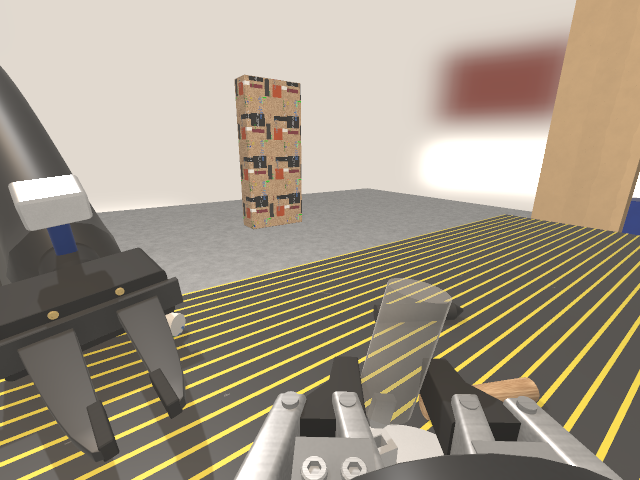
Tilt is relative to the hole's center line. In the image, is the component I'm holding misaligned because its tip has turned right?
No
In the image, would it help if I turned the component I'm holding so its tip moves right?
Yes
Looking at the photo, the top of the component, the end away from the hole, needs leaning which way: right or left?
left
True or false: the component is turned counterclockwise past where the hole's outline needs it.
False
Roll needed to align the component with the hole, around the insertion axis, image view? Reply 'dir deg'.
ccw 15
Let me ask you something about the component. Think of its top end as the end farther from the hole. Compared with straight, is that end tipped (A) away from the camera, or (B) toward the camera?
A
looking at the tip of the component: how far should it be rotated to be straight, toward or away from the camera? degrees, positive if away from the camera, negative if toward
+4°
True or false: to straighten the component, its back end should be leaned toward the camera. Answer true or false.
true
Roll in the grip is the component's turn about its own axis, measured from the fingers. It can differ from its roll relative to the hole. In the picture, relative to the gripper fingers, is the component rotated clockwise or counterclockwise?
It's rotated counterclockwise.
